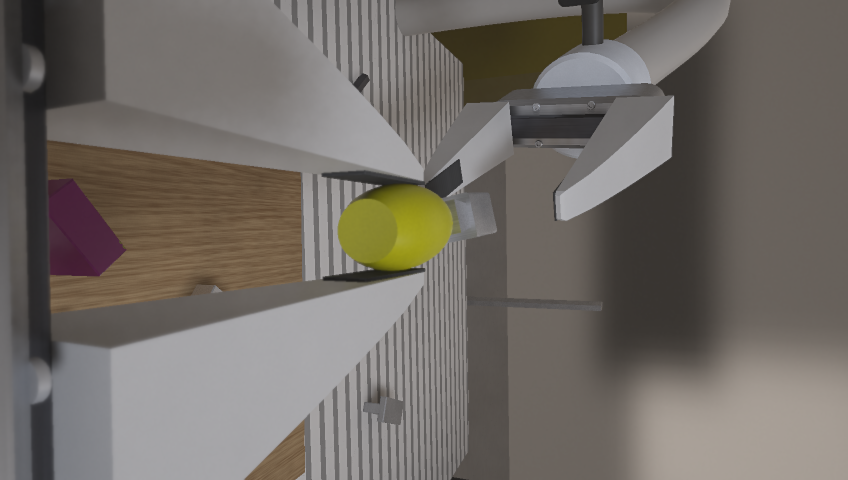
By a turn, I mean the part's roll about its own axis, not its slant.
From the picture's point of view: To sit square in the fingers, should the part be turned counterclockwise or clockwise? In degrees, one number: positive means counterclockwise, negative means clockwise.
-11
